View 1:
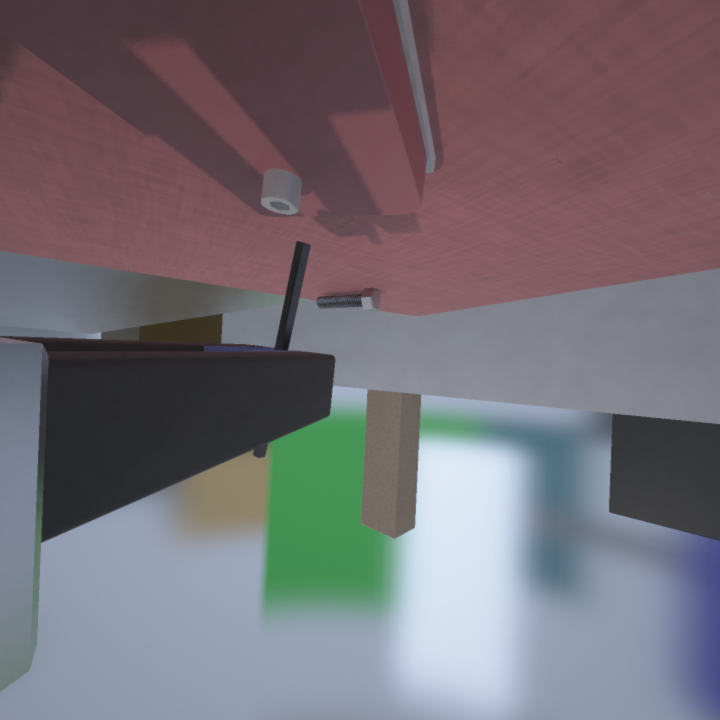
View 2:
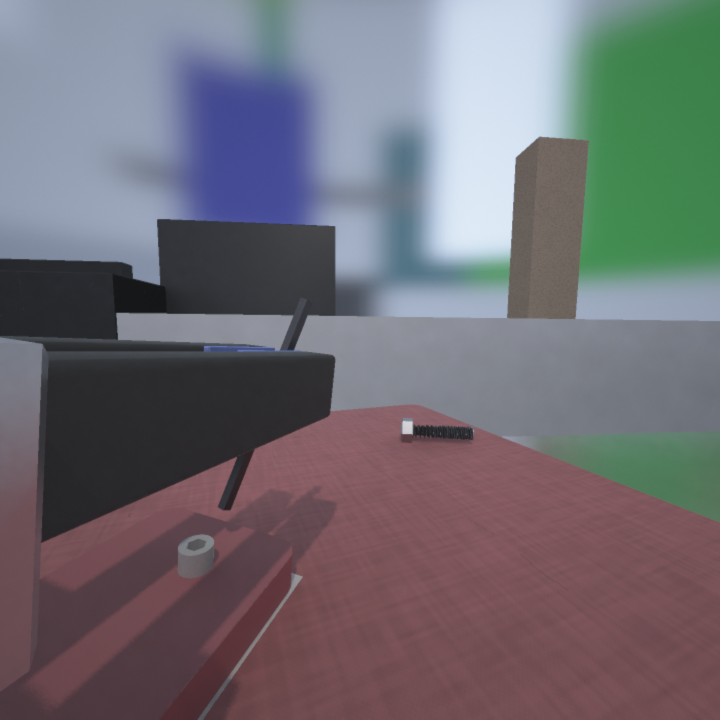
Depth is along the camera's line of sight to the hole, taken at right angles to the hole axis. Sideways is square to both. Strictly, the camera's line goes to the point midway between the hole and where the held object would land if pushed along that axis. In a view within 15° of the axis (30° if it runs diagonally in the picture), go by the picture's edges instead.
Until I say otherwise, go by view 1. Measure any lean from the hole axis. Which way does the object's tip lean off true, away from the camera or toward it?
Toward

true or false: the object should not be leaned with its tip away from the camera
false

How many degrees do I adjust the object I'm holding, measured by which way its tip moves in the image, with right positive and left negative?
-5°

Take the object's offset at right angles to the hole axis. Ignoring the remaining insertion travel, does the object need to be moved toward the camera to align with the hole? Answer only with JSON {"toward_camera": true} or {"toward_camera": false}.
{"toward_camera": true}

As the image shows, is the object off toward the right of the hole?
Yes

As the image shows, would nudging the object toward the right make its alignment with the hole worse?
Yes
